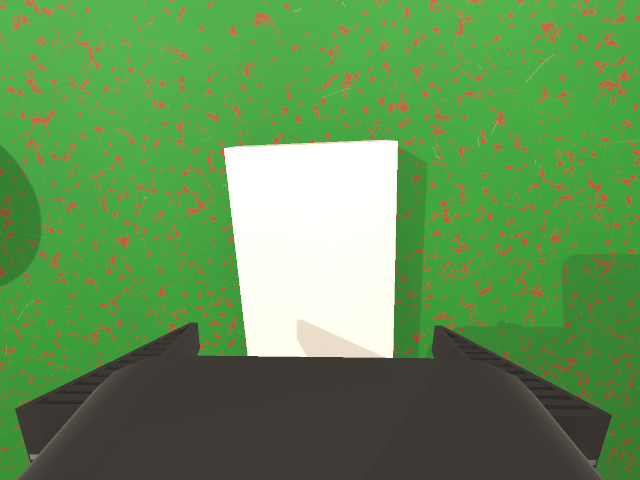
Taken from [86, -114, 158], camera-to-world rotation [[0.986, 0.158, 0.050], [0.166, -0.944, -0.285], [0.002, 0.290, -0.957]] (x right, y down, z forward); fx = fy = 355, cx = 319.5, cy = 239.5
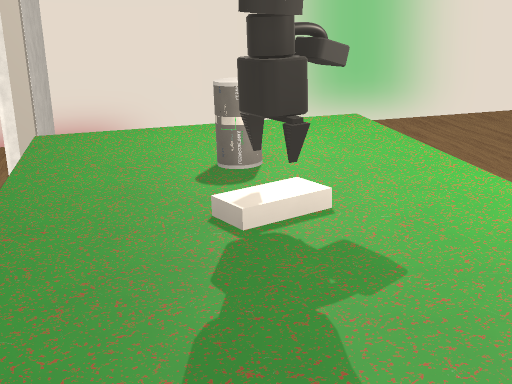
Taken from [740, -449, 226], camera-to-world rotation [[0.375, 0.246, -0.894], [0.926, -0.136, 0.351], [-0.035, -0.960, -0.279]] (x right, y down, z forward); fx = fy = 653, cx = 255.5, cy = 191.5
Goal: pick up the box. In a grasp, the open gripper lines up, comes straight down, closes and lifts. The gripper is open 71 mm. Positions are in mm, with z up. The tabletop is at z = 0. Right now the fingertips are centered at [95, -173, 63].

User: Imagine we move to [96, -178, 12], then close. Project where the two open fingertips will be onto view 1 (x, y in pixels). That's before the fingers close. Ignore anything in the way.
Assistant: [237, 282] and [397, 284]

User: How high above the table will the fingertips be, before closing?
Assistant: 12 mm

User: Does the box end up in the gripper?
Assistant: Yes
